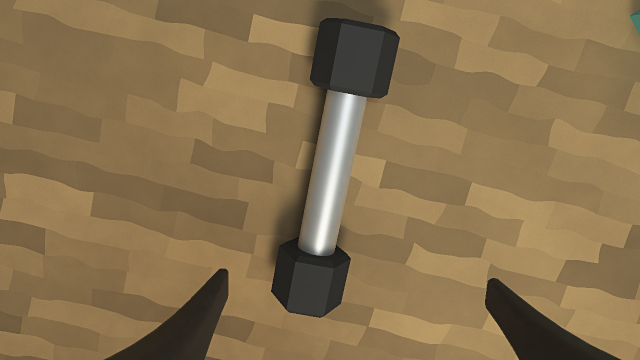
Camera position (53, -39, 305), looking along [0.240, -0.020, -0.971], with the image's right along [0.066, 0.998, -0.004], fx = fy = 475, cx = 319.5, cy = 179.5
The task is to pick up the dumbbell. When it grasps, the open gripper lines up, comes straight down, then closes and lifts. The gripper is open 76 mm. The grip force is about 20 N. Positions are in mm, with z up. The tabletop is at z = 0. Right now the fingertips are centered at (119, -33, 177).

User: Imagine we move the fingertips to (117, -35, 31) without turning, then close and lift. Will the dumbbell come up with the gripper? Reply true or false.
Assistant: false
